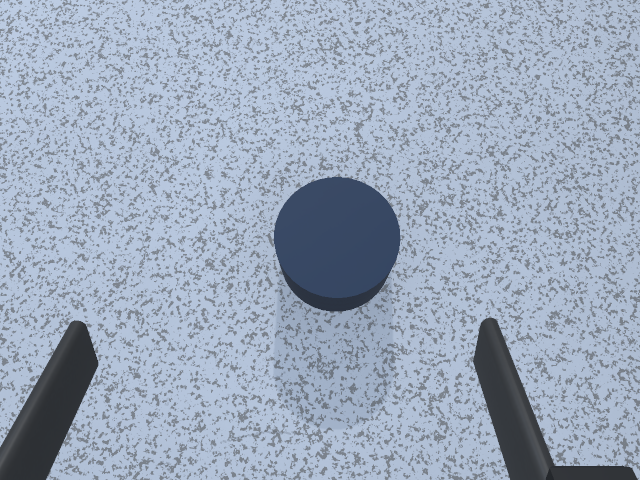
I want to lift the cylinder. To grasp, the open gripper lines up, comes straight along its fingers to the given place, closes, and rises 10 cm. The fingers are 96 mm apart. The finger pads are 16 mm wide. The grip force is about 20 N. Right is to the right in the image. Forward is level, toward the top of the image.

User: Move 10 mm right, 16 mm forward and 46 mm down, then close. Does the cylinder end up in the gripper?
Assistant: No

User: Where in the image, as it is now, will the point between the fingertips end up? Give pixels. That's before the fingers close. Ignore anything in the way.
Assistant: [323, 310]
